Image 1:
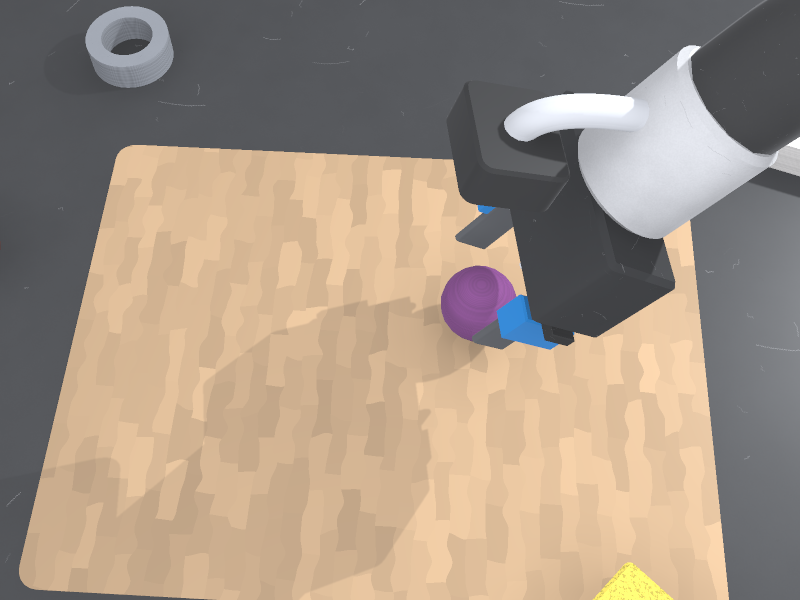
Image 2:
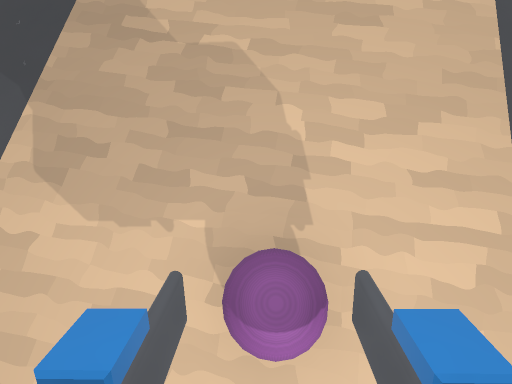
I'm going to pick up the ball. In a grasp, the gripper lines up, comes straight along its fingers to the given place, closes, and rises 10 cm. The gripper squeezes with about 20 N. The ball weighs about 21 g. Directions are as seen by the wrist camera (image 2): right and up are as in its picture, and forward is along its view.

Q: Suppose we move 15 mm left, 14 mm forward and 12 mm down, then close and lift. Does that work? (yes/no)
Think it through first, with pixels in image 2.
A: Open fingertips: [154, 314] and [300, 315]
Their height above the table: 21 mm
Way in: a finger hits the ball at [309, 328].
Answer: no

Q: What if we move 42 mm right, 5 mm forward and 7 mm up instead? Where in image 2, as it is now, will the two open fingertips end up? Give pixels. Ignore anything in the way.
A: [306, 273] and [467, 272]
